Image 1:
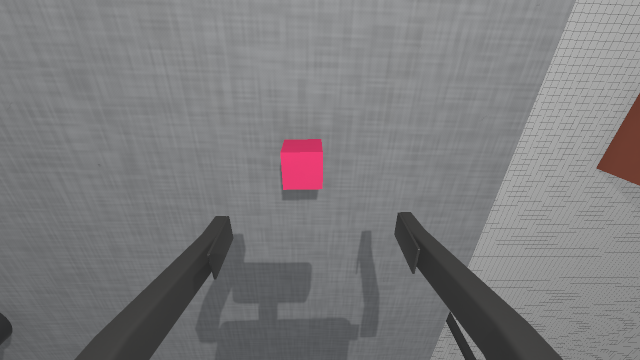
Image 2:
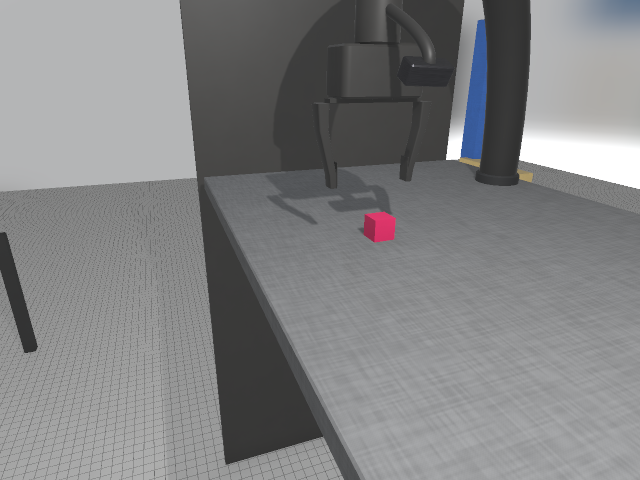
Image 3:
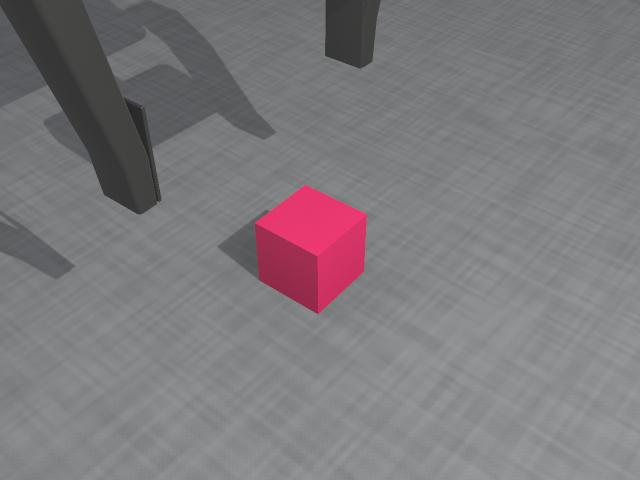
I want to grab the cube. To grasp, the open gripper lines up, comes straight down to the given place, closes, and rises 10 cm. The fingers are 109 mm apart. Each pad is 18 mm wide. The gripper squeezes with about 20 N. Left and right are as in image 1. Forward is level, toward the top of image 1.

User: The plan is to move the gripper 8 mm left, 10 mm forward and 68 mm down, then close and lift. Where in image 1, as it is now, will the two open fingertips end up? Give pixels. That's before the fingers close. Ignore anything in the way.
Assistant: (242, 170) and (365, 168)

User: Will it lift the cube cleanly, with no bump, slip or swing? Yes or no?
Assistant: Yes
